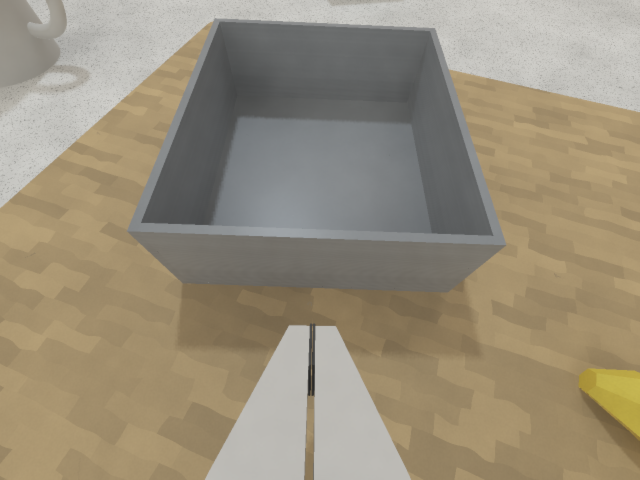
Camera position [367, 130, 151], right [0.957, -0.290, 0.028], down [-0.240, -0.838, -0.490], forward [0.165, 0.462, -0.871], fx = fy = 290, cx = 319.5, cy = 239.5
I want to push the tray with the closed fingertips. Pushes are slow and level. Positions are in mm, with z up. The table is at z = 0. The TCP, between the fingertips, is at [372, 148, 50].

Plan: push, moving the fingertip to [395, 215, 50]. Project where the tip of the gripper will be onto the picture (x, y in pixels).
[318, 177]

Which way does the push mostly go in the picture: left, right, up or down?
up

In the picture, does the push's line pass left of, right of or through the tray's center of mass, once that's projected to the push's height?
Through it

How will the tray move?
It slides along with almost no turn.
